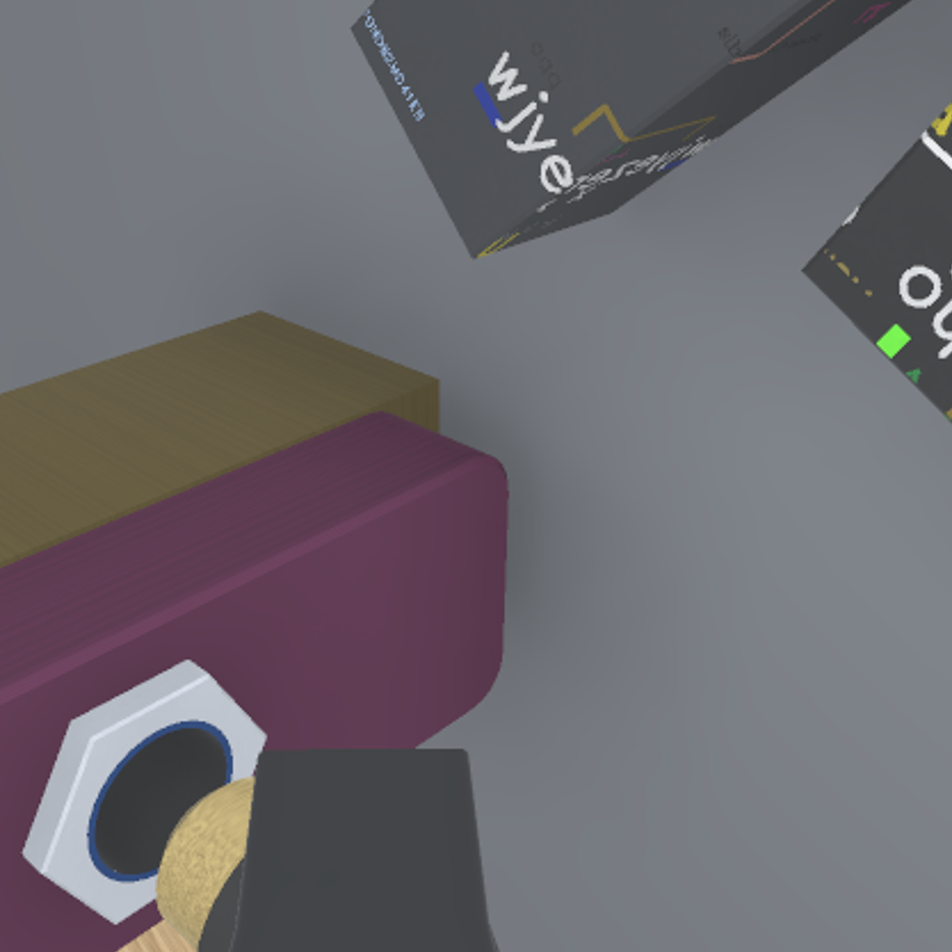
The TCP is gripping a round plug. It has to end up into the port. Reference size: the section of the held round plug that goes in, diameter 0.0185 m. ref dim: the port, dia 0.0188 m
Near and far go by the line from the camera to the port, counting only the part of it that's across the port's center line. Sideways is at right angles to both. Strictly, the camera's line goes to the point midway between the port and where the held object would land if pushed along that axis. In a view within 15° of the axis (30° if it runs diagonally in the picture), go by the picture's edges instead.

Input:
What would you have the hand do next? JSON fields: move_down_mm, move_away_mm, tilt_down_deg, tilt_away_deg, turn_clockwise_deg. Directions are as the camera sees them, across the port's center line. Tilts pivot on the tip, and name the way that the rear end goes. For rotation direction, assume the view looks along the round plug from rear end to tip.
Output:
{"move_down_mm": 0.0, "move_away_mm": 0.0, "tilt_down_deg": 0, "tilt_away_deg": 0, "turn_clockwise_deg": 0}
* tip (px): [209, 840]
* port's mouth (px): [163, 801]
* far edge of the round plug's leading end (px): [234, 861]
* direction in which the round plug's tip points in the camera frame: [-0.71, -0.29, 0.64]
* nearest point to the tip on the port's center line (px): [209, 840]
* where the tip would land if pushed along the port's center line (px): [163, 801]
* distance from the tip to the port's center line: 0.0 mm
